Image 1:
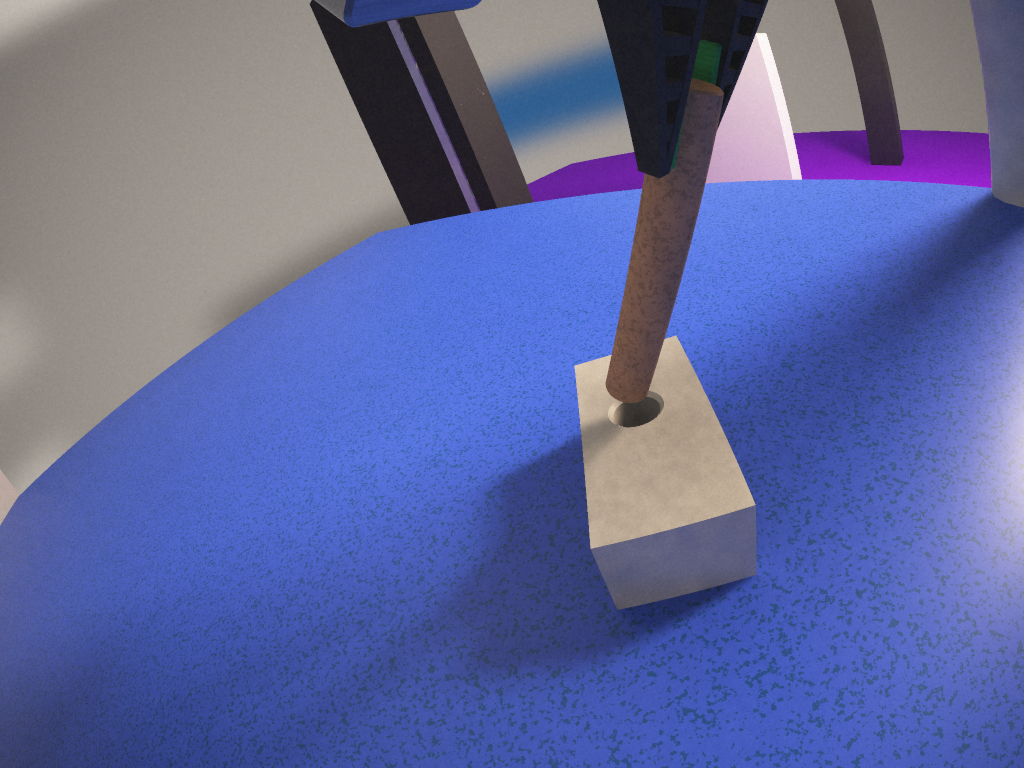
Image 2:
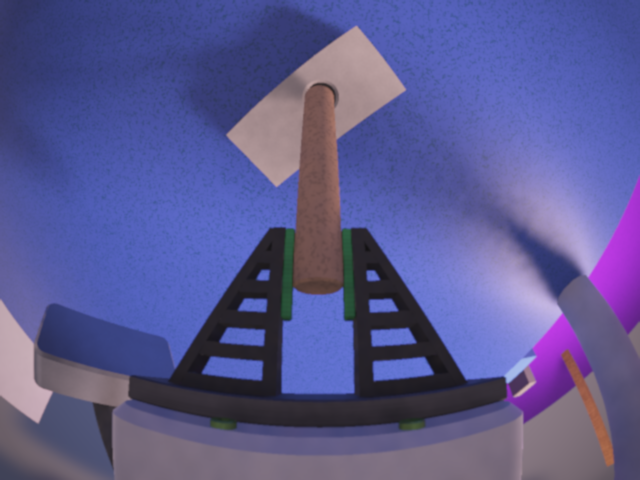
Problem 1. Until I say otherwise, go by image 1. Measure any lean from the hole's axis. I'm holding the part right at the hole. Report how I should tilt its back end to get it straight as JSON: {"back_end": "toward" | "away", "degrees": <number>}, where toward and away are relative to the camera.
{"back_end": "away", "degrees": 17.9}
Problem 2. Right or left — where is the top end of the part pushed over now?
It is pushed over to the right.
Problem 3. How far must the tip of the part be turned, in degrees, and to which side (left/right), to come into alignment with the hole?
21.0 degrees, right
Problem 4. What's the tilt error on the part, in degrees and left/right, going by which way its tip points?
21.0° left
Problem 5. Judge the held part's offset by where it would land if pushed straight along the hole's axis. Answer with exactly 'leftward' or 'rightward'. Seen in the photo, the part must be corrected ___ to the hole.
rightward
